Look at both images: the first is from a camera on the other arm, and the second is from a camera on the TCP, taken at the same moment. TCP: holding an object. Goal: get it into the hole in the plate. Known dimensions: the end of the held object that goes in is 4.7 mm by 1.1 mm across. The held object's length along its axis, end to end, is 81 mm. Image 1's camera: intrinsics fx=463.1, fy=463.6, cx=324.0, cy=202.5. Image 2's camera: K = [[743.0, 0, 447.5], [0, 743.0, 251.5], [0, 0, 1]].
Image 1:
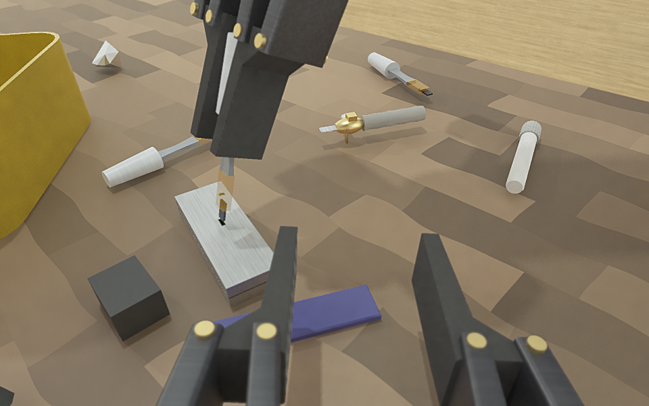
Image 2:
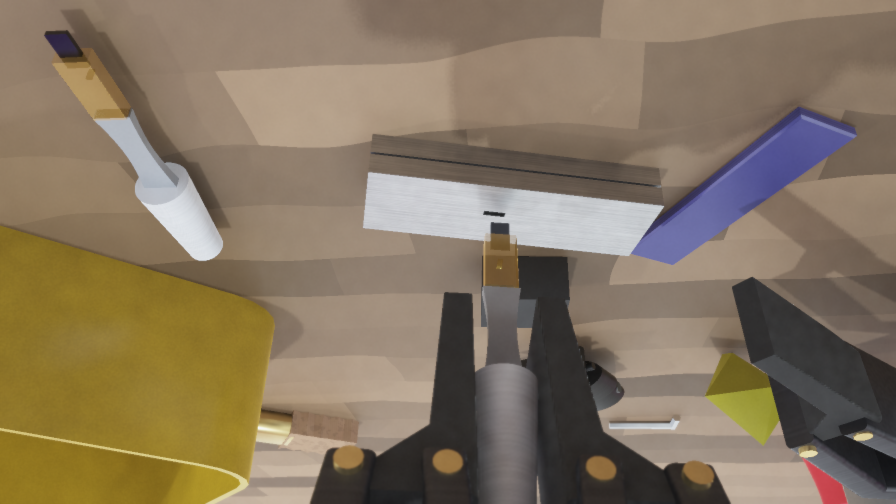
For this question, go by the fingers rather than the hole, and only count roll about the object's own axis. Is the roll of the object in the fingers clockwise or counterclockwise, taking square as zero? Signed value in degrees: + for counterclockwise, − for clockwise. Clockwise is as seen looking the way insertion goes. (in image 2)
0
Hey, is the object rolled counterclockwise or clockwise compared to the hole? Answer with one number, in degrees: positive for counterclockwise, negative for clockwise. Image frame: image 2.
6
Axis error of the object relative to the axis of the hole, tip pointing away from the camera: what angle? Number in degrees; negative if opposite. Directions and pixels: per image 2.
17
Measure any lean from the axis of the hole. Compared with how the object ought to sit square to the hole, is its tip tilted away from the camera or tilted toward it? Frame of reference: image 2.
Away from the camera
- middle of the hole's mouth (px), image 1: [221, 222]
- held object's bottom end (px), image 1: [221, 218]
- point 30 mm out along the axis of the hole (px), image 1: [209, 168]
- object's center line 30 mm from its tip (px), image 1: [228, 158]
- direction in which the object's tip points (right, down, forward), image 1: [-0.19, 0.88, 0.44]
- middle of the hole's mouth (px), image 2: [494, 213]
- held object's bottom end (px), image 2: [499, 224]
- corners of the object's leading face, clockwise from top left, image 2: [490, 221], [509, 223], [508, 226], [490, 225]
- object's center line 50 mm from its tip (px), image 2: [503, 383]
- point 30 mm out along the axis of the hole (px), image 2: [494, 321]
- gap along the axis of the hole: 0.0029 m
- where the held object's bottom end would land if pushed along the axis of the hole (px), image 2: [499, 214]
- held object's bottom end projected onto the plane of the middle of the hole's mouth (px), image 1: [222, 223]
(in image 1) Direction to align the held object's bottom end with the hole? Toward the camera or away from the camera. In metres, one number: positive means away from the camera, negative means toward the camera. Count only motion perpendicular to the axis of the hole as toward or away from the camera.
0.0013
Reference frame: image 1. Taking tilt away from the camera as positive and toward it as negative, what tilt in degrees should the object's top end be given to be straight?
-7°
